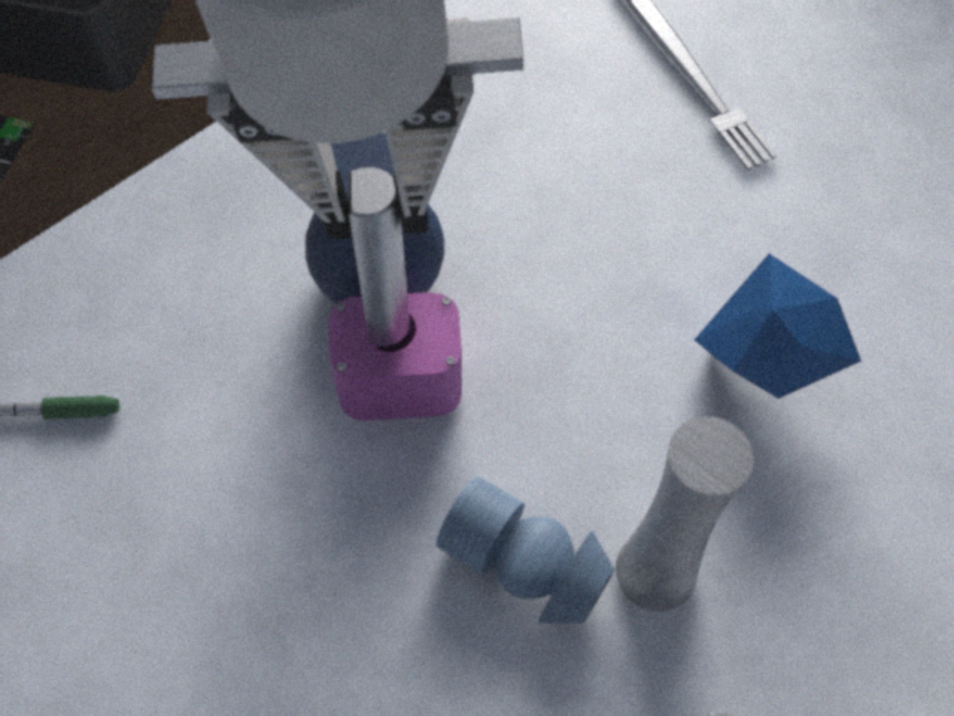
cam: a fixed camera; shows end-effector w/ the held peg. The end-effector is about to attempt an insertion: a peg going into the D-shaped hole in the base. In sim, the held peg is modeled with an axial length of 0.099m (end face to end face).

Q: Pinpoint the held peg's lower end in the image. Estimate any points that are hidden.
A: (383, 324)

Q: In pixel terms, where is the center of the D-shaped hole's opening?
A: (390, 329)

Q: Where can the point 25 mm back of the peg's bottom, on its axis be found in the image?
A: (380, 295)

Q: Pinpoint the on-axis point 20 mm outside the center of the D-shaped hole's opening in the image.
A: (387, 306)

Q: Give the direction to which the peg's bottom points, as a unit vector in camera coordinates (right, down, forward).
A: [-0.01, 0.48, 0.88]

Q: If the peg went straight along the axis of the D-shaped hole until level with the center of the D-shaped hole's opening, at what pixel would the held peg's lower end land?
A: (384, 330)

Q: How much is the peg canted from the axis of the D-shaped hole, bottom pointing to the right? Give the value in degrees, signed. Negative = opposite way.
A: 0
